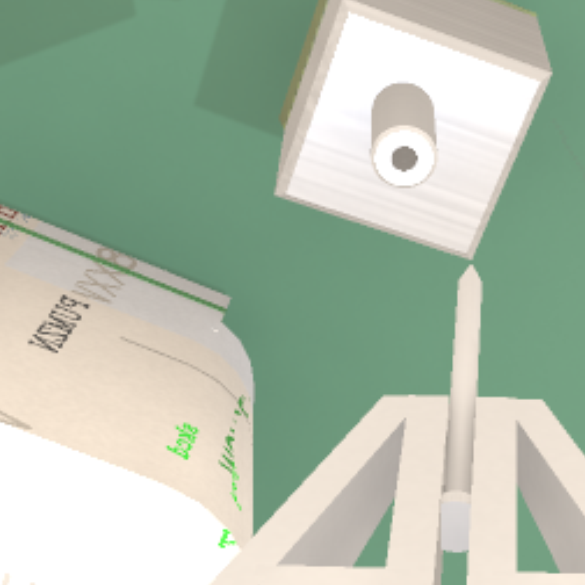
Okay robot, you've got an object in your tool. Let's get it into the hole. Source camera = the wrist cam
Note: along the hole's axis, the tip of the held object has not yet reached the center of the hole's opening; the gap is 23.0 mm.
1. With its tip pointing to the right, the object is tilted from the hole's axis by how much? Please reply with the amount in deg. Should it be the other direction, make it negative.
5

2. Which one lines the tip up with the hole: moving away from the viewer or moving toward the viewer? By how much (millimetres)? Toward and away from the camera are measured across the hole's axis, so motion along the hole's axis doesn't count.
0.3 mm away

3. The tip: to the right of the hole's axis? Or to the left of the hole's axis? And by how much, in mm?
5.0 mm right

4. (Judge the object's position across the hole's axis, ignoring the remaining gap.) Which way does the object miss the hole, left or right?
right

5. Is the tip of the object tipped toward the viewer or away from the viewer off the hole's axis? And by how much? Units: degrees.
3° toward
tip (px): (471, 266)
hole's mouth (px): (404, 158)
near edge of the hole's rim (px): (403, 146)
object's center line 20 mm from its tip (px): (462, 415)
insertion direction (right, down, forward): [-0.04, -0.53, 0.85]
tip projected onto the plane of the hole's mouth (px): (458, 151)
